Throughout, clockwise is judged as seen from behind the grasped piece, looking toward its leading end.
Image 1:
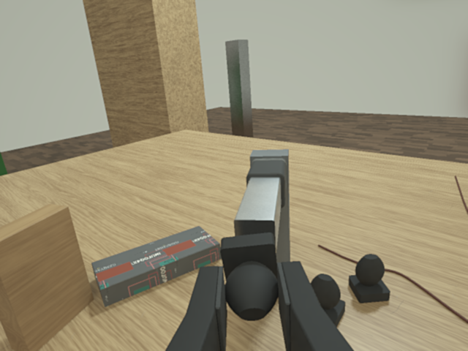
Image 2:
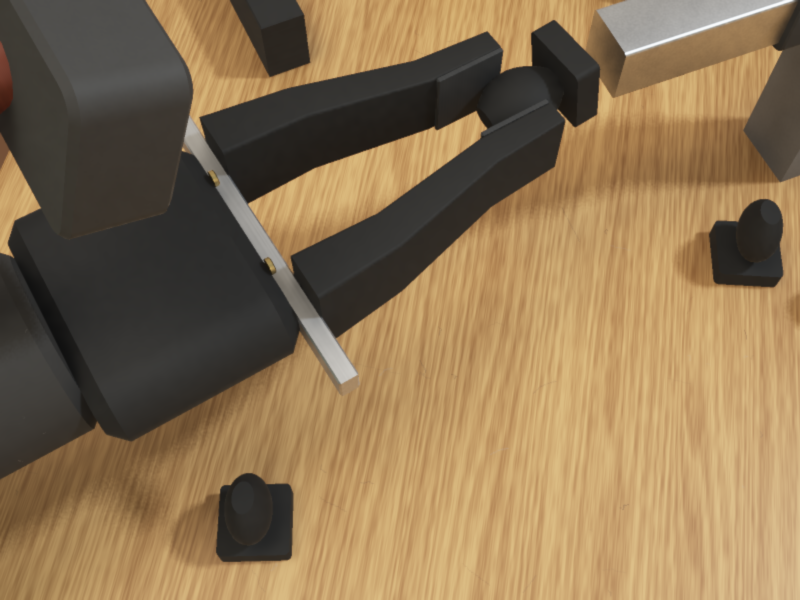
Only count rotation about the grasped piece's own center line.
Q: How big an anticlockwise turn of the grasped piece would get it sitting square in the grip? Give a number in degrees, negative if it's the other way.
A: -3
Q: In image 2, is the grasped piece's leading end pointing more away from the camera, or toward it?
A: Away
